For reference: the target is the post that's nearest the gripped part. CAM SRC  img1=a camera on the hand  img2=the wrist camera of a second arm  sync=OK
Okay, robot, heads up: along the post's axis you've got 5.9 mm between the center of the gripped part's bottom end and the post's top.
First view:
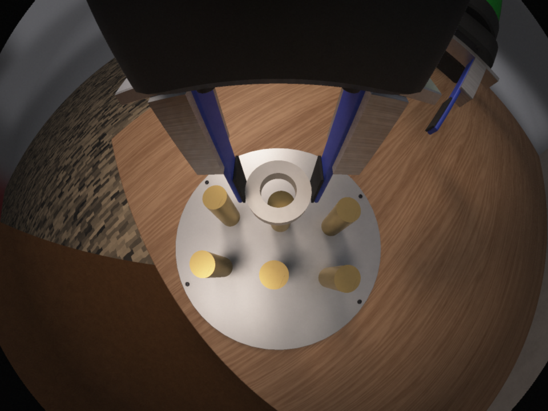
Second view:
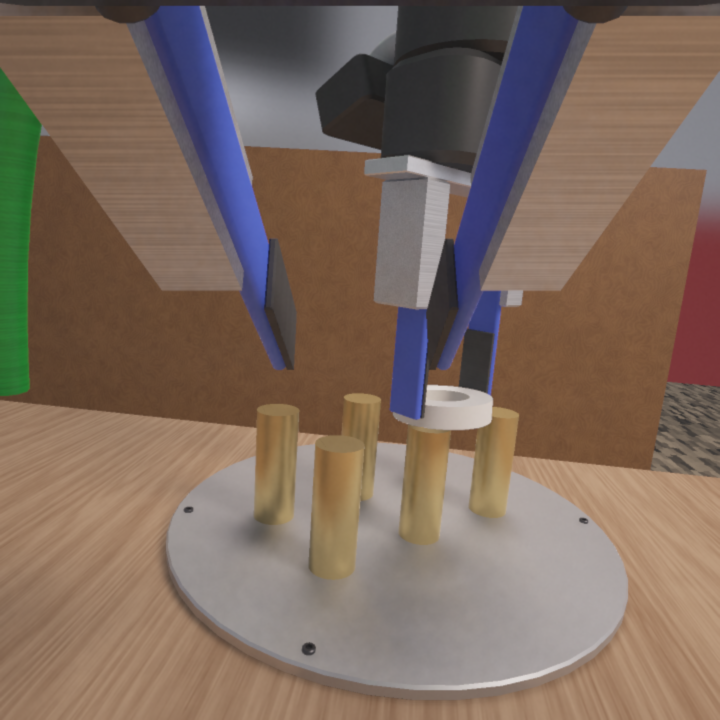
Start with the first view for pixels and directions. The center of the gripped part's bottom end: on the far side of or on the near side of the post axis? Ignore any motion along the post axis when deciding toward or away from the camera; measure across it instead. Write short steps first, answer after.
The first view: lower end at (278, 194), post at (281, 203)
The second view: lower end at (441, 416), post at (429, 426)
Let g be the gap along the axis, d the offset away from the first view's camera, and s the offset to the right in the first view
s ≈ -2.4 mm
In the first view it looks 6.6 mm out along the axis: 0.34 g + 0.94 d + 0.02 s = 6.6
In the second view it looks 5.3 mm out along the axis: 0.95 g - 0.19 d - 0.23 s = 5.3
Solving: g = 6.0 mm, d = 4.9 mm
Answer: far side

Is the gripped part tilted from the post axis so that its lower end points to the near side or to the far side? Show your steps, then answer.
If it were straight, the gripped part would be seen about 23° from end-on
It's seen about 19° from end-on
Its rear end leans 23 - 19 = 4° to the near side, so its lower end points to the far side
Answer: far side
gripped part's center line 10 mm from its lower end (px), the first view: (278, 190)
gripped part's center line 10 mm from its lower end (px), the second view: (442, 396)
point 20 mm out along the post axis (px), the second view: (433, 387)
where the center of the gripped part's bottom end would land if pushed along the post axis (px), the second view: (440, 428)
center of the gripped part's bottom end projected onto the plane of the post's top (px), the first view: (278, 197)
